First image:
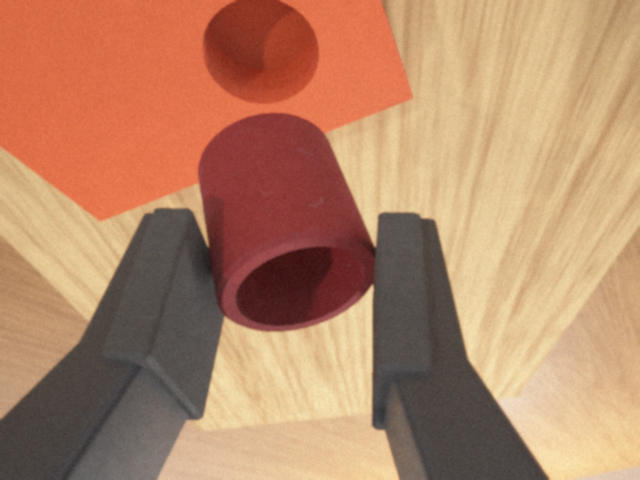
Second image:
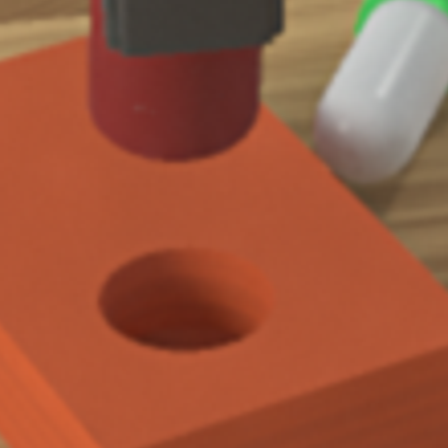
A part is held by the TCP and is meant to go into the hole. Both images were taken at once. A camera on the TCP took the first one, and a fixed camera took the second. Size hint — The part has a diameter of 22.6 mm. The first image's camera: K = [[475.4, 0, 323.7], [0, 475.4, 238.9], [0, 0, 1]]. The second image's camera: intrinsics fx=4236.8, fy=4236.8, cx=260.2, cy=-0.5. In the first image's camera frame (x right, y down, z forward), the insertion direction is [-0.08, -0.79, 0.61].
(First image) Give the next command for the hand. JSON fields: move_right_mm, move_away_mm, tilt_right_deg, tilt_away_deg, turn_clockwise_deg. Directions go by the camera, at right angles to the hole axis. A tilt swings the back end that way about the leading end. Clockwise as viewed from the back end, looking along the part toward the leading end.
{"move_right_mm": -1.0, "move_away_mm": -1.2, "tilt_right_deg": -10, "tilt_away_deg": 3, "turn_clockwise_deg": 0}
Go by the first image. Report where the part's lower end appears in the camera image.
(267, 170)
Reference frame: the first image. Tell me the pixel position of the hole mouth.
(261, 55)
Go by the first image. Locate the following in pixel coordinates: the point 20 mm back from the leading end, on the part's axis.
(294, 264)
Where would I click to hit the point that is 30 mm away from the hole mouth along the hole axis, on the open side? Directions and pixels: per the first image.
(261, 154)
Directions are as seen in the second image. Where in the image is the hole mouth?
(186, 298)
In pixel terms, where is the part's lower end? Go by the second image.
(173, 101)
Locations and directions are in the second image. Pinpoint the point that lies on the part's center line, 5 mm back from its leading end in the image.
(175, 73)
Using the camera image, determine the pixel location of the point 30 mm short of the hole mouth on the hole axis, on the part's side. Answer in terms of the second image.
(183, 113)
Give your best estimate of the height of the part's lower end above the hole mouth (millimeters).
32.5 mm
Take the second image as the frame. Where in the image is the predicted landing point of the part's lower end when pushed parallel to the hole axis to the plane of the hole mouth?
(177, 303)
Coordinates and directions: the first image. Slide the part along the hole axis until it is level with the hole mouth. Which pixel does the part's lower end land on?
(266, 60)
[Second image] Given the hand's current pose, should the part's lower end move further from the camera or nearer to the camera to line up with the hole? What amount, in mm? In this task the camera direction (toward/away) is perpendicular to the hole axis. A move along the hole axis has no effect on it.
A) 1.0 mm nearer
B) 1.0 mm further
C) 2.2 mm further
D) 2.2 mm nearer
B
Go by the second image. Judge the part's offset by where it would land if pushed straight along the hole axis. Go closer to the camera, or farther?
Farther.
